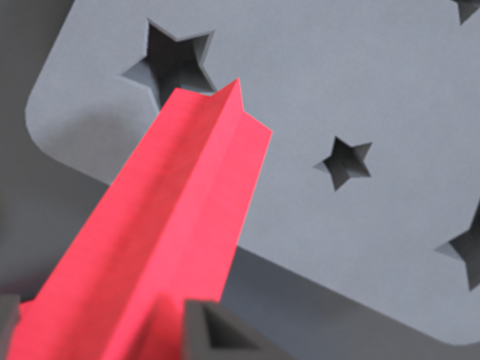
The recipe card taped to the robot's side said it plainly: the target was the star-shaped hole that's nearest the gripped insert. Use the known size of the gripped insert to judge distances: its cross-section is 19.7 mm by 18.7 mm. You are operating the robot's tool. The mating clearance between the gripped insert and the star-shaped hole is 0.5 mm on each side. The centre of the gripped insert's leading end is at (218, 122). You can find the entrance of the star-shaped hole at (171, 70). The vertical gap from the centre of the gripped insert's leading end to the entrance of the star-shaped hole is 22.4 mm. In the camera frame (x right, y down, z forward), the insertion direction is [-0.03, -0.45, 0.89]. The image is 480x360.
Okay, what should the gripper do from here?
Swing the gripped insert's rear end 20° to the right and 2° toward the viewer, pivoting on its tip. Turn it 27° clockwise, as seen from its rear end. Move the gripped insert 7 mm to the left and 5 mm toward the viewer. Then push it straight in.
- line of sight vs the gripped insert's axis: 30°
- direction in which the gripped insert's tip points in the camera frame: [0.29, -0.53, 0.80]
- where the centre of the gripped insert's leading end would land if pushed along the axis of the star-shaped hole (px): (207, 85)
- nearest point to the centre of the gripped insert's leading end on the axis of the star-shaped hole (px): (175, 104)
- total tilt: 20°
